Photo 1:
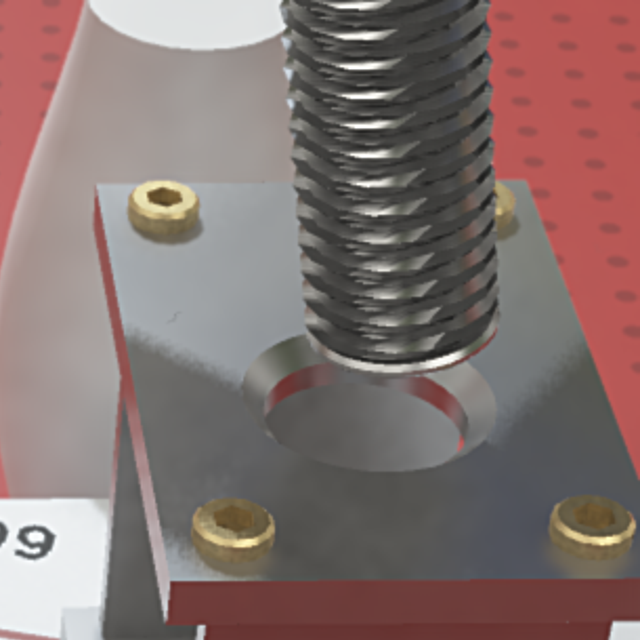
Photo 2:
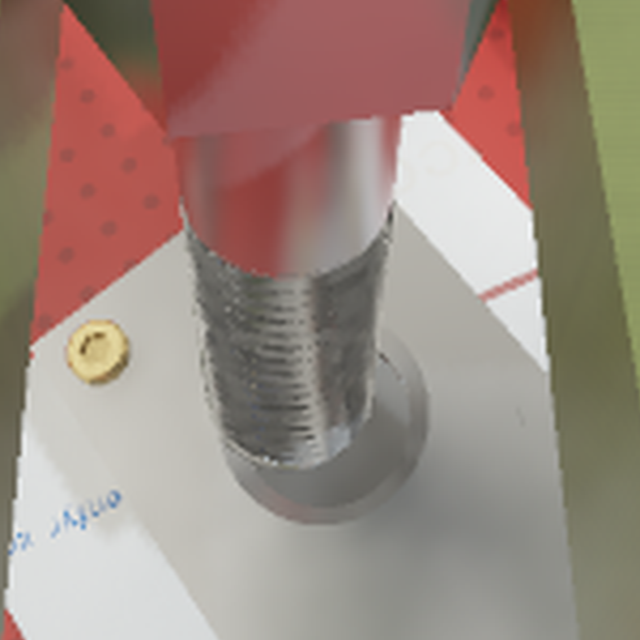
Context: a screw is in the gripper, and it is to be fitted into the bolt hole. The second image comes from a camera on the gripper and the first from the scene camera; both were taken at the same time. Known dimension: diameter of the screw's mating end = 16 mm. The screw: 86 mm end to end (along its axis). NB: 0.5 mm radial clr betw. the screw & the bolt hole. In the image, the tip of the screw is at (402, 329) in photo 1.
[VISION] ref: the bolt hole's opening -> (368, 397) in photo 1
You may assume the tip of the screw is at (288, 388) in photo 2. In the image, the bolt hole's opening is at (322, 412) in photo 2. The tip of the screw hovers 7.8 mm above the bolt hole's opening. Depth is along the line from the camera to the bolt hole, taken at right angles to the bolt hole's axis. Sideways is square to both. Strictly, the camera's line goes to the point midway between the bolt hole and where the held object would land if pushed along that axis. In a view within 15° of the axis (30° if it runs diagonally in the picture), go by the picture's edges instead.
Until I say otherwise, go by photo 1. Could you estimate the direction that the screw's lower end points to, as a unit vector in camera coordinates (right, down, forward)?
[0.19, 0.80, 0.57]
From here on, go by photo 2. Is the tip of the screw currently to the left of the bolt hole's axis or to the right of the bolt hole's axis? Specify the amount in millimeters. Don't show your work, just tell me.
2 mm left
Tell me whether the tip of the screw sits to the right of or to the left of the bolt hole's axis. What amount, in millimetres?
2 mm left
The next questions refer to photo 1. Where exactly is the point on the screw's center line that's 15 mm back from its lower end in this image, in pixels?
(393, 170)
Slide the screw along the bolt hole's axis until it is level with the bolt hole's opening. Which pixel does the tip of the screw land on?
(390, 407)
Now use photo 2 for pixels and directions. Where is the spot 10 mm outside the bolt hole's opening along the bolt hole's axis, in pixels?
(307, 382)
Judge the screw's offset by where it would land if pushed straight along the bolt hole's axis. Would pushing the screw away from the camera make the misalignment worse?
Yes
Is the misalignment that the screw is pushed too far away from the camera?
Yes
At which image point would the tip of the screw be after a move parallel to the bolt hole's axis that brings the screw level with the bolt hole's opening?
(301, 411)
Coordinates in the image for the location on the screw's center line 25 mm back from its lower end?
(288, 276)
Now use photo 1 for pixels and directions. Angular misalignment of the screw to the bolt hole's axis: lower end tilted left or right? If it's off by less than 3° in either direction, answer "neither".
right
